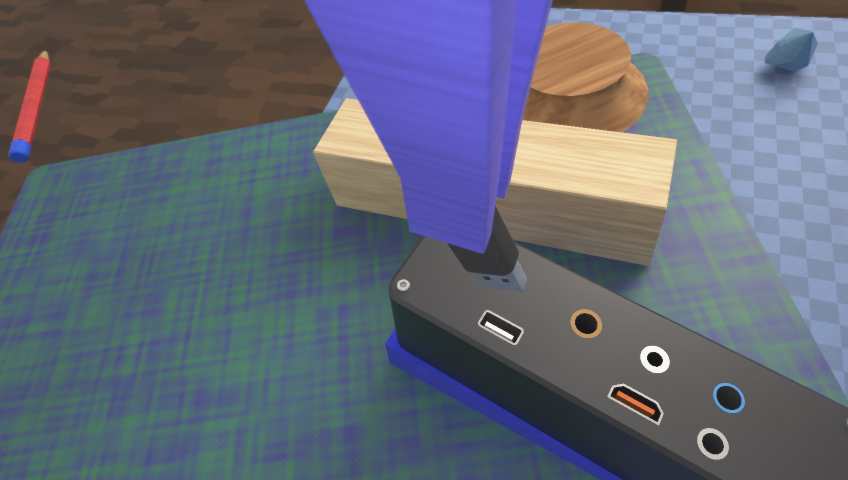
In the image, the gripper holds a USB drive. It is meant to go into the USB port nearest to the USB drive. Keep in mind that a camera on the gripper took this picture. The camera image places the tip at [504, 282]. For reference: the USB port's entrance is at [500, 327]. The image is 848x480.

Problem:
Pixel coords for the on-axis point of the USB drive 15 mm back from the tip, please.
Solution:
[487, 253]
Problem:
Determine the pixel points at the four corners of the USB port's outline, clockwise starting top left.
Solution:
[487, 311], [522, 330], [514, 343], [479, 324]
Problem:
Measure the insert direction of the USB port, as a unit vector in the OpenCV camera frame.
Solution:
[0.02, 0.51, 0.86]
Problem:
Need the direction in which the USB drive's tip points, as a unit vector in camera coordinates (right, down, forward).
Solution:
[0.40, 0.54, 0.74]
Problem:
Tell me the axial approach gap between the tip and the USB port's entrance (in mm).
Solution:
29 mm
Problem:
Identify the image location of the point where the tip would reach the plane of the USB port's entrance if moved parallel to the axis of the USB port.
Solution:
[495, 323]
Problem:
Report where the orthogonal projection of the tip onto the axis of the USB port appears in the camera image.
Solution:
[510, 286]
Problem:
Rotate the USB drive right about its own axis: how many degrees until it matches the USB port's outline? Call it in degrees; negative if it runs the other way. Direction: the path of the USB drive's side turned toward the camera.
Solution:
-11
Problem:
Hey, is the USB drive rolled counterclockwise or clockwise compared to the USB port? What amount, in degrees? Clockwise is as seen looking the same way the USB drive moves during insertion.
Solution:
counterclockwise, 11°
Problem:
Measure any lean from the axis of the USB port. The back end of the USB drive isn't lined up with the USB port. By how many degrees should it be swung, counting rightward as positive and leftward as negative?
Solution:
+23°
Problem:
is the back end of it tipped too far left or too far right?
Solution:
left
